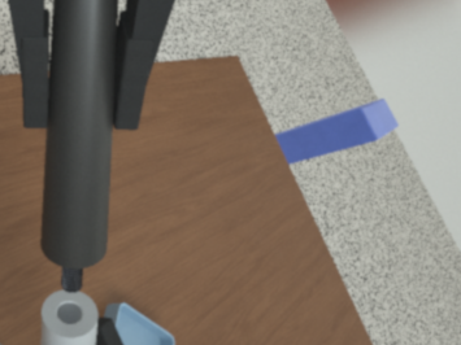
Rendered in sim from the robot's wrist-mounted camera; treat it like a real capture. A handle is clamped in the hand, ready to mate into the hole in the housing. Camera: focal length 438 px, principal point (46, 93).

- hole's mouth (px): (69, 312)
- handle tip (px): (71, 285)
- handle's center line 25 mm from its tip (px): (74, 232)
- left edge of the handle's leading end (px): (61, 284)
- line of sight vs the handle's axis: 42.9°
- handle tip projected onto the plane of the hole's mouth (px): (70, 306)
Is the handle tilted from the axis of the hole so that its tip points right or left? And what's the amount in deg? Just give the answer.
0.0°
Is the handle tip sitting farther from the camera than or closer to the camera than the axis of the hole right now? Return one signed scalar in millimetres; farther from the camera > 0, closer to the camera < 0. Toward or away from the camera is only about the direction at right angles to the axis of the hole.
2.4
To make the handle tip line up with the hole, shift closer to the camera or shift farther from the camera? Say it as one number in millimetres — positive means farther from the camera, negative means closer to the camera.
-2.4
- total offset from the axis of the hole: 2.4 mm
